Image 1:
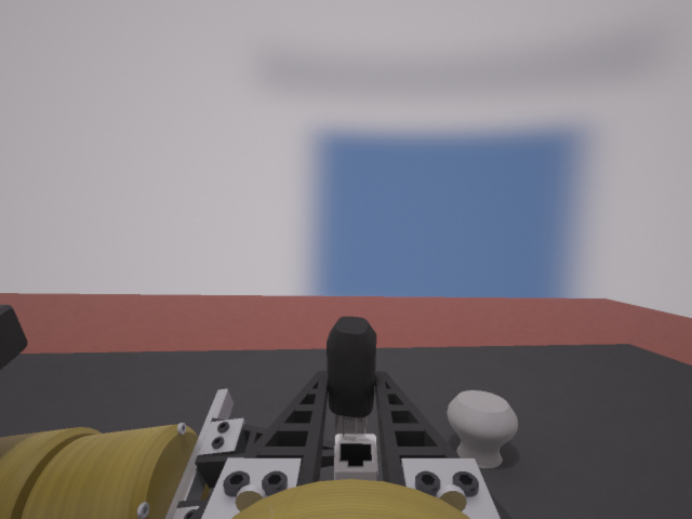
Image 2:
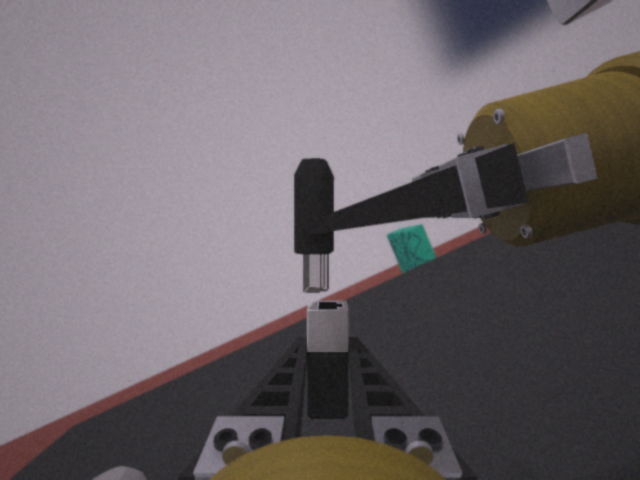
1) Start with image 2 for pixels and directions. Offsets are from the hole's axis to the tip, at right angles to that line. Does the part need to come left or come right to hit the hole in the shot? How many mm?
Right, 5.4 mm

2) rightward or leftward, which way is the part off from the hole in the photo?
leftward

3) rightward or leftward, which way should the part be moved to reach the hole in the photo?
rightward

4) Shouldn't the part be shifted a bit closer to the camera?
No

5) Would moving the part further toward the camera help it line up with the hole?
No

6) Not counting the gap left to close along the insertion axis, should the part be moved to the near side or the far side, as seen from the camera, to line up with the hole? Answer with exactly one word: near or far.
far
